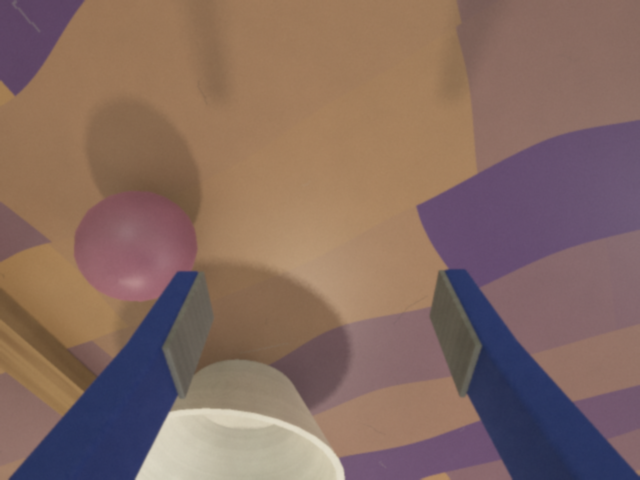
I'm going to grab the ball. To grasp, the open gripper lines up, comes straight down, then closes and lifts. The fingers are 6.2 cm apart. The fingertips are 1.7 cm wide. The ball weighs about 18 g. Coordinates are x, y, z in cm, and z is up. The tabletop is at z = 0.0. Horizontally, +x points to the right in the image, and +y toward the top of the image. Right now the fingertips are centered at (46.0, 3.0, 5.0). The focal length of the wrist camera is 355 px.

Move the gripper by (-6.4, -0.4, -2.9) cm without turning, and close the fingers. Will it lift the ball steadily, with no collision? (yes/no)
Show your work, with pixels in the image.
Open fingertips: (50, 250) and (226, 248)
Their height above the table: 2.1 cm
Way in: clear.
The fingers overlap it by 1.8 cm from their tips.
Width at the pads: 3.8 cm
Once gripped, the pads press on it about 10° from head-on.
Weight: about 18 g
Center of mass: (139, 245), 0.0 cm horizontally from the middle of where it's gripped
The pads can hold that.
Answer: yes

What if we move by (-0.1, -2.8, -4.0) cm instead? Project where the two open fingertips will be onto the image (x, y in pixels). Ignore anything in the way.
(242, 284) and (392, 283)

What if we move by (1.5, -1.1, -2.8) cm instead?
(277, 267) and (449, 266)

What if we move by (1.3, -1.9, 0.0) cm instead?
(262, 343) and (465, 342)

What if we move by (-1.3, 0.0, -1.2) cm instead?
(176, 270) and (379, 268)

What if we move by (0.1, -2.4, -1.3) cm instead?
(234, 325) and (415, 324)

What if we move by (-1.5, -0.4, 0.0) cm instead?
(158, 304) and (378, 303)

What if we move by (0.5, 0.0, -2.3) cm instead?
(243, 250) and (430, 249)

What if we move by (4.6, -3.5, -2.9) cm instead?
(357, 315) and (513, 314)
